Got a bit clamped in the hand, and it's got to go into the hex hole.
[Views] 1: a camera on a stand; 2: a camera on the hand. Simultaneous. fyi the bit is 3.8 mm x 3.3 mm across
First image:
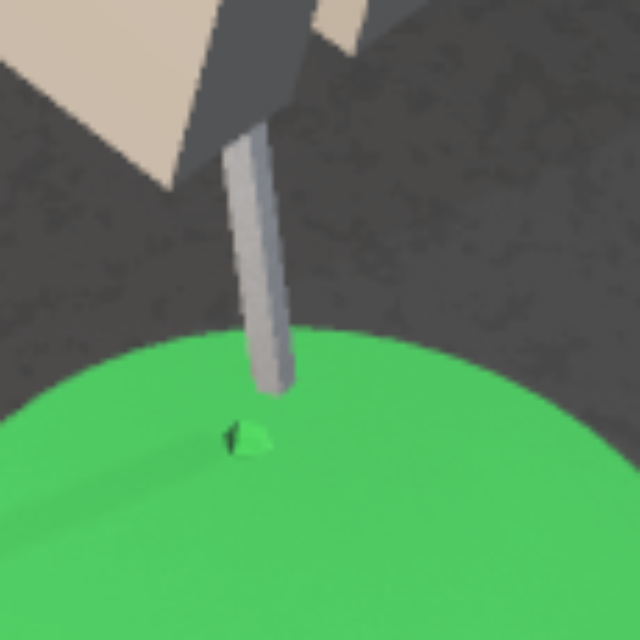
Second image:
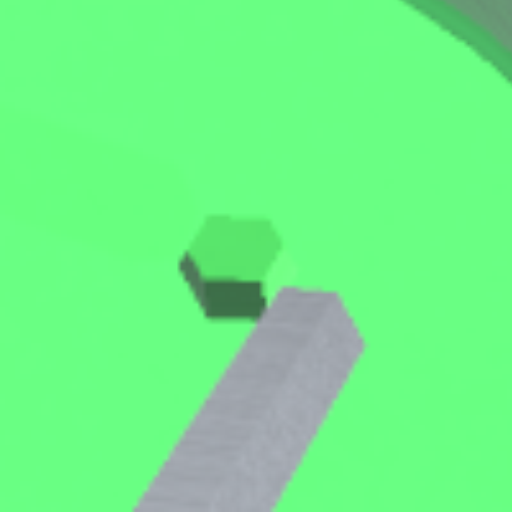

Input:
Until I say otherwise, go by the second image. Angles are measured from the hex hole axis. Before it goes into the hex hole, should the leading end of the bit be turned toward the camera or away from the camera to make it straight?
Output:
toward
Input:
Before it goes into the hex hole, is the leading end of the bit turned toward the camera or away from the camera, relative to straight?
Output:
away
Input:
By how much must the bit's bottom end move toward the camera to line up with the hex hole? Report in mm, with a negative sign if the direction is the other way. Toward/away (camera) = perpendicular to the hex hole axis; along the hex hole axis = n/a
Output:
0
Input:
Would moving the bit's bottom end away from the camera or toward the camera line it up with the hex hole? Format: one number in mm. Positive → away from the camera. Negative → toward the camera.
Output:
0
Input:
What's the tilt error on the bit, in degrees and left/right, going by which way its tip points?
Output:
13° right
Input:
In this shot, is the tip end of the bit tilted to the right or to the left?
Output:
It's tilted to the right.
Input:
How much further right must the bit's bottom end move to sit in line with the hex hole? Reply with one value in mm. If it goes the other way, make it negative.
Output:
-2
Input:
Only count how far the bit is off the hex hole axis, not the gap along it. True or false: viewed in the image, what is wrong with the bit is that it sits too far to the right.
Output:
True
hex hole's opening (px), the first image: [247, 440]
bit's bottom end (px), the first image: [274, 378]
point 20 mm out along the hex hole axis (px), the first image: [273, 293]
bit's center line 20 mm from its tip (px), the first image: [259, 261]
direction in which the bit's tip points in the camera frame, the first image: [0.15, 0.53, 0.84]
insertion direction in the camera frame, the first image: [-0.02, 0.65, 0.76]
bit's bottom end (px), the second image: [310, 336]
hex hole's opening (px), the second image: [238, 268]
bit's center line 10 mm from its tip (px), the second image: [252, 431]
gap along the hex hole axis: 7 mm
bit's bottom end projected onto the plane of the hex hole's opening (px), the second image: [299, 273]
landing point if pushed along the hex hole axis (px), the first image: [265, 427]
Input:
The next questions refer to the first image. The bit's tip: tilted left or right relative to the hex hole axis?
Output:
right
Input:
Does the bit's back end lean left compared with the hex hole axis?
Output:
yes
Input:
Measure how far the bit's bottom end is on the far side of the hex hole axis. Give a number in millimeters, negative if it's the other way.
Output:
+2
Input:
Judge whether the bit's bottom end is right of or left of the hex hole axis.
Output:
right
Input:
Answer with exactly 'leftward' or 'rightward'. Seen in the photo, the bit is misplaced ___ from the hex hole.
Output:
rightward
